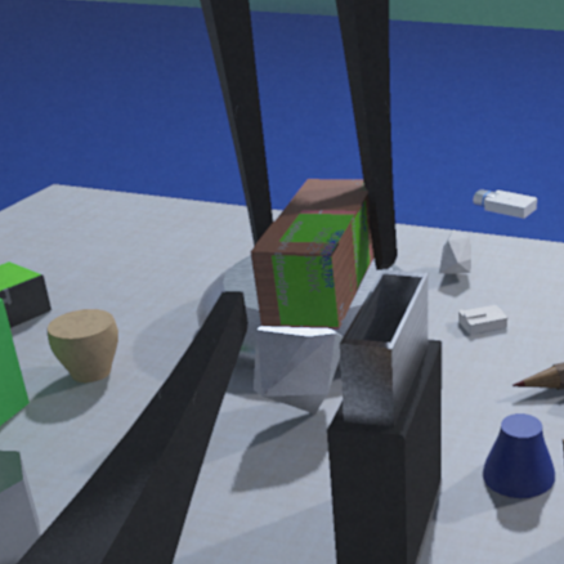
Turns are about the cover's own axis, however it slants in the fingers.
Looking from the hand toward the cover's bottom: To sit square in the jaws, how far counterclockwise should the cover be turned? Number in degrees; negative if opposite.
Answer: 25
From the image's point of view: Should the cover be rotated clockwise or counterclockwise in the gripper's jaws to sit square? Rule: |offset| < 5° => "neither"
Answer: Counterclockwise
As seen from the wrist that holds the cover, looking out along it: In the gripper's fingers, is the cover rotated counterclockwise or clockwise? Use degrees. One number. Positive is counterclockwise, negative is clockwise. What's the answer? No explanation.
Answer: -25
